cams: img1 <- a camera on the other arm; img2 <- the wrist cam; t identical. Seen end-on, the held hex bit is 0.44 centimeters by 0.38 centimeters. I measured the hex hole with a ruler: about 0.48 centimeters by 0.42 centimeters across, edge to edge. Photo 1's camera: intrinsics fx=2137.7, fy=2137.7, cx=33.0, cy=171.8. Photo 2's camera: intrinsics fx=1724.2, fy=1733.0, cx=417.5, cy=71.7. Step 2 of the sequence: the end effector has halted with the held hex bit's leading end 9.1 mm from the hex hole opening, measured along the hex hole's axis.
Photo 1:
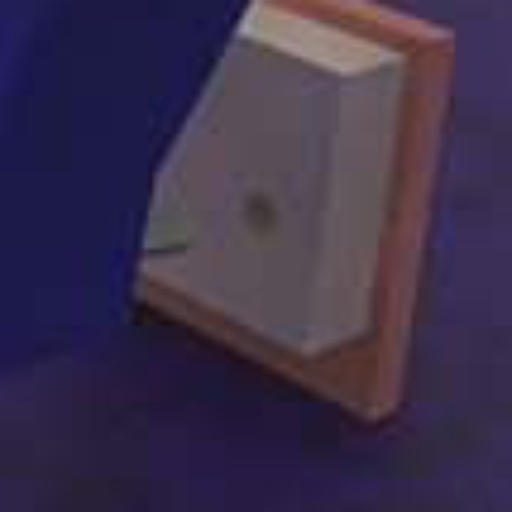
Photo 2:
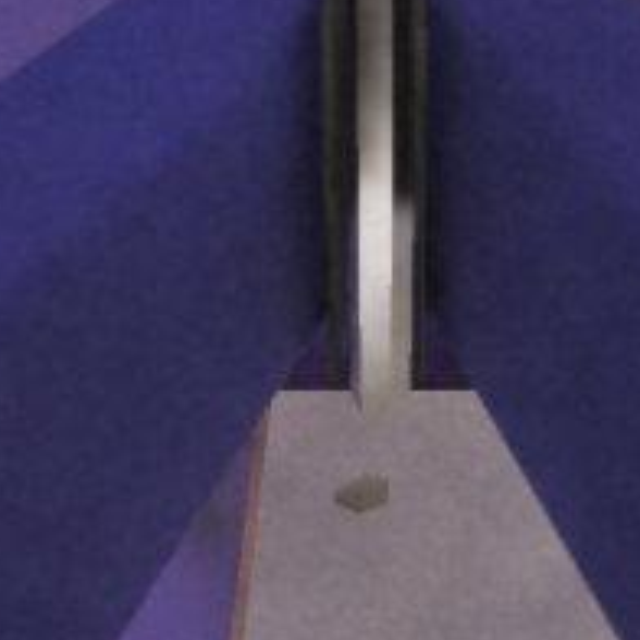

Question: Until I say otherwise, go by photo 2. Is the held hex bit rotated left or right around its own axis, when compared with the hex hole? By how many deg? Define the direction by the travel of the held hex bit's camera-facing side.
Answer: Right, 20 degrees

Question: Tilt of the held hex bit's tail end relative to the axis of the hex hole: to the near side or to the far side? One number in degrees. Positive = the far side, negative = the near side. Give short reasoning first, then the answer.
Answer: If it were straight, the held hex bit would be seen about 51° from end-on
It's seen about 43° from end-on
Its tail end leans 51 - 43 = 8° to the near side, so its leading end points to the far side
Answer: -8

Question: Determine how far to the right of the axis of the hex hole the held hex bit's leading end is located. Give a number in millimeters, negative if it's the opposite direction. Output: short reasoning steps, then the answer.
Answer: Leading end at (380, 401), hex hole at (361, 491)
Gap along the axis ≈ 9.1 mm
Pushed straight in, it lands at (381, 495)
Its miss has a component of 20.7 px right
Scale that way ≈ 13.03 px/mm
Offset = 20.7 / 13.03 = 1.6 mm
Answer: 1.6

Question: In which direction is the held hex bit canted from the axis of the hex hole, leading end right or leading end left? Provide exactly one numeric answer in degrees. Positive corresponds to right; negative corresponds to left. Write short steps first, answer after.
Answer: Leading end at (380, 401)
30 mm back along its center line: (380, 72)
If it were straight, that would be at (375, 40)
The difference has a component of 4.0 px right
At about 15.42 px/mm, that's 4.0 / 15.42 = 0.3 mm
Its tail end leans asin(0.3 / 30) = 1° that way, so its leading end points left
Answer: -1

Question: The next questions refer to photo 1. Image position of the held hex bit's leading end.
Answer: (184, 228)

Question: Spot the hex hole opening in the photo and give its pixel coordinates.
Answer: (260, 216)

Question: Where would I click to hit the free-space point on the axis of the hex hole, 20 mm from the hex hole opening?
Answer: (114, 266)

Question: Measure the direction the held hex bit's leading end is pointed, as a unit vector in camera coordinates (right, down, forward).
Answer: [0.73, -0.09, 0.68]

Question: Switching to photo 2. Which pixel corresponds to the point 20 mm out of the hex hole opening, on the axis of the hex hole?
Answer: (356, 277)

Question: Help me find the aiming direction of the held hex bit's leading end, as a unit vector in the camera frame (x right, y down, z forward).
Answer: [-0.01, 0.81, 0.59]

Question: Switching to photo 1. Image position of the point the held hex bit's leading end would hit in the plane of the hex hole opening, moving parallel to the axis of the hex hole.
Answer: (248, 207)
